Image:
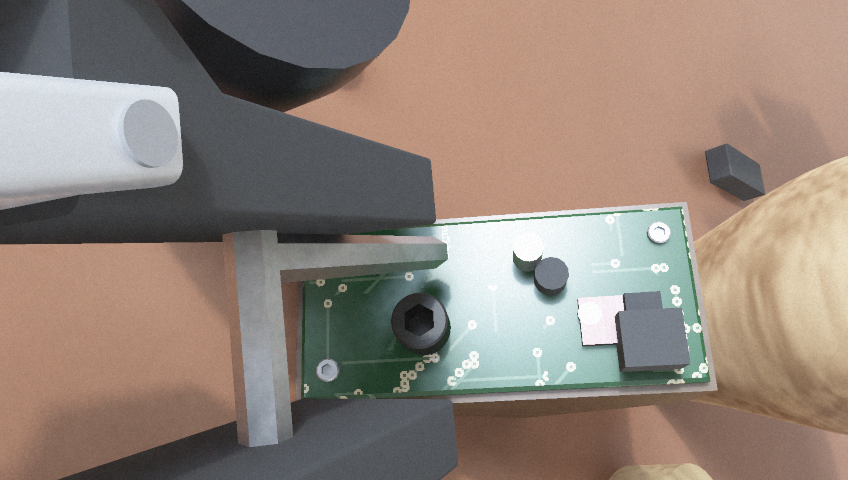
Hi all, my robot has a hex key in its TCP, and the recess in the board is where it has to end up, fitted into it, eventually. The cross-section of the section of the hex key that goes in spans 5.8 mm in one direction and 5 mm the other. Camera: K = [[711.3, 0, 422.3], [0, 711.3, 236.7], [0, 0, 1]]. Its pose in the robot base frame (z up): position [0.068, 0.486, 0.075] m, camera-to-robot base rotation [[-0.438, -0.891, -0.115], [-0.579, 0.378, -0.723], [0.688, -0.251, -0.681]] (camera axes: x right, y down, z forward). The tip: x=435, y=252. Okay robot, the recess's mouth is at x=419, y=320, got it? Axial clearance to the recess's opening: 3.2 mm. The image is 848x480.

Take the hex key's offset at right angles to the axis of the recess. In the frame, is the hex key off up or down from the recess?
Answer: up

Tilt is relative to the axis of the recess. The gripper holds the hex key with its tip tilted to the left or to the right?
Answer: The tip is tilted to the right.

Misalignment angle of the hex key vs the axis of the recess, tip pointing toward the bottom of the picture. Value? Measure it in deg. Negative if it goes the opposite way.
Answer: -16.2

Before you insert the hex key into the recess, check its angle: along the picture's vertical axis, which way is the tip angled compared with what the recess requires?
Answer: Up

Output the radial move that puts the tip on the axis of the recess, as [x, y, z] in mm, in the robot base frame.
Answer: [-8.2, 8.4, -2.8]

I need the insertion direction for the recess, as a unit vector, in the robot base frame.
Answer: [-0.43, -0.63, -0.65]

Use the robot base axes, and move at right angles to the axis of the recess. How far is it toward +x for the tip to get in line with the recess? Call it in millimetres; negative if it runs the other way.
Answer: -8.2

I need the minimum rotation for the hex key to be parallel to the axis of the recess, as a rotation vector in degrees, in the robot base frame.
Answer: [20, -1, -12]

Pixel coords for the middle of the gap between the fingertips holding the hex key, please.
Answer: x=364, y=315

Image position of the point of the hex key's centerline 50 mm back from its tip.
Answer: x=280, y=258

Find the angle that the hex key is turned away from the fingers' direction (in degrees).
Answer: 6.1°

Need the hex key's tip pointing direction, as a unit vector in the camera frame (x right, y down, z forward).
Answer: [0.37, 0.01, 0.93]

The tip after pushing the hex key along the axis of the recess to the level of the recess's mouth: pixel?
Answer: x=436, y=257
